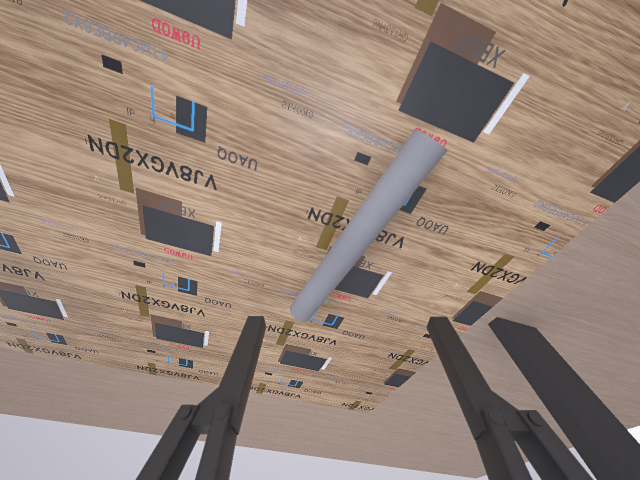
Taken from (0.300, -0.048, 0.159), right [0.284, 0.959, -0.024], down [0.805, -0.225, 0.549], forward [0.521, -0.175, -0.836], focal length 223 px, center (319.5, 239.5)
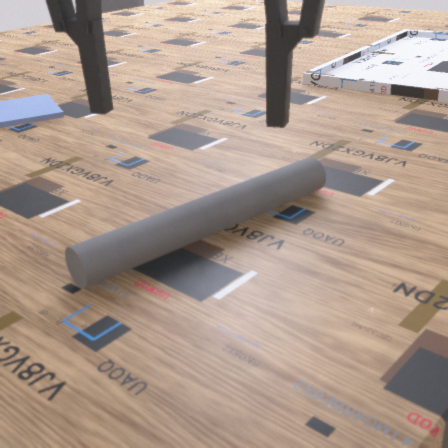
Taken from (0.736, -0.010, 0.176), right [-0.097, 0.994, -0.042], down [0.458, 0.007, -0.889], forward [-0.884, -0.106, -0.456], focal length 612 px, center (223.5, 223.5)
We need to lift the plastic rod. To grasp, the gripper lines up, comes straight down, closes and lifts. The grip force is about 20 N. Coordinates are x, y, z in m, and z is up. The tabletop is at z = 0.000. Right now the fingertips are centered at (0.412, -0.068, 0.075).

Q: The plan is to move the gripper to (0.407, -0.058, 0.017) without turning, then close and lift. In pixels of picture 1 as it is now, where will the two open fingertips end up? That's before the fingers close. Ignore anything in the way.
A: (290, 254) and (412, 253)

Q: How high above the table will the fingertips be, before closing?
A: 0.017 m

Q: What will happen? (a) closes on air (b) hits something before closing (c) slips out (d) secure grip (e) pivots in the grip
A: c

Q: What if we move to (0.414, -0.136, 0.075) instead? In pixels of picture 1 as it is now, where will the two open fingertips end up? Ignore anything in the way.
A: (172, 340) and (317, 341)

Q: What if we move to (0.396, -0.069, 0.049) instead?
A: (262, 273) and (410, 272)

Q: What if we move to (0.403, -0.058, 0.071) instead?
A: (275, 305) and (442, 305)

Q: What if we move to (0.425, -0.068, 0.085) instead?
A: (270, 349) and (435, 350)

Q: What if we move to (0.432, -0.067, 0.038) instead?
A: (287, 297) and (411, 296)

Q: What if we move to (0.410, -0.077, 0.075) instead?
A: (249, 322) and (411, 323)

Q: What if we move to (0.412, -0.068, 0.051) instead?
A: (273, 292) and (414, 292)
